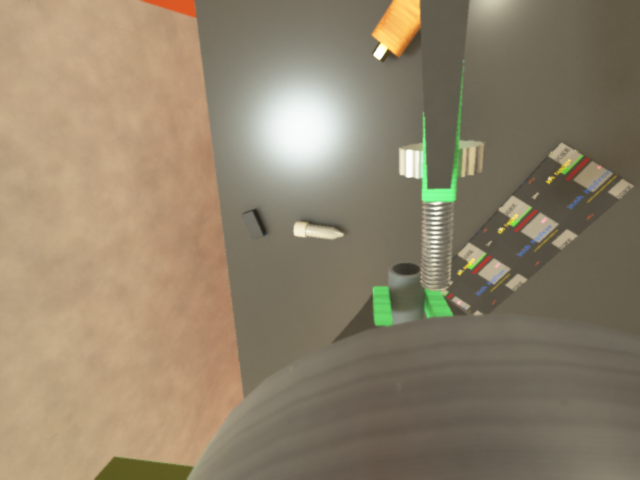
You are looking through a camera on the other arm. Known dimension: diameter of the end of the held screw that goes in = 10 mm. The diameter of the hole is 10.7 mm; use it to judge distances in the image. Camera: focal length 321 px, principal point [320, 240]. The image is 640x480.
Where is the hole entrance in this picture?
[406, 268]
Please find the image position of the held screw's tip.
[435, 284]
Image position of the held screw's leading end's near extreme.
[435, 291]
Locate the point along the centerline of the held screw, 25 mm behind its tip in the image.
[437, 216]
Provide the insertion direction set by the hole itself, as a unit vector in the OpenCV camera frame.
[0.10, 0.93, 0.35]
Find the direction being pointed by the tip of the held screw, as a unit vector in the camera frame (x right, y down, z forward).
[0.09, 0.93, 0.36]
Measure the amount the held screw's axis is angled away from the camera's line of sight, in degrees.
61 degrees
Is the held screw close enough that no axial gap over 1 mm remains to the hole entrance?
yes
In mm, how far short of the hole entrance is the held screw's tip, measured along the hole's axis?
0.2 mm
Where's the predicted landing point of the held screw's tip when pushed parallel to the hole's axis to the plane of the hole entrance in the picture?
[435, 284]
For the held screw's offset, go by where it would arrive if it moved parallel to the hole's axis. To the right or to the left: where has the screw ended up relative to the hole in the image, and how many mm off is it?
To the right, 10.1 mm
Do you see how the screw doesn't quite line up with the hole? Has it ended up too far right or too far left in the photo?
It's ended up too far right.
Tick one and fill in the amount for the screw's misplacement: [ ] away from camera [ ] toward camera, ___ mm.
Toward camera, 11.8 mm
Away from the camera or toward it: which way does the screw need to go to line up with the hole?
away
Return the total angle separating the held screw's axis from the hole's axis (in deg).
0 degrees
